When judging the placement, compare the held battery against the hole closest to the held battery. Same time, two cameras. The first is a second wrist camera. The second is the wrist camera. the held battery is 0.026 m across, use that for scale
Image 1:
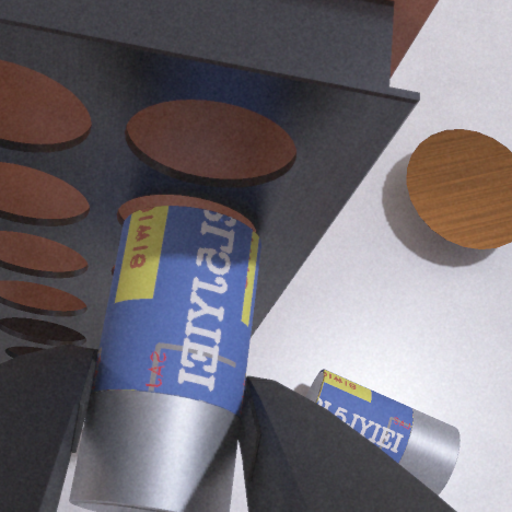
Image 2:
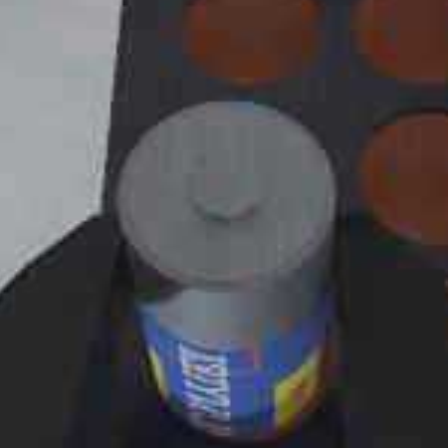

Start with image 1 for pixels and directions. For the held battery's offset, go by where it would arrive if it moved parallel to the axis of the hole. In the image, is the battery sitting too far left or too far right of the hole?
Right
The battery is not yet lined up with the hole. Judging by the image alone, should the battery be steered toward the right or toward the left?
Toward the left
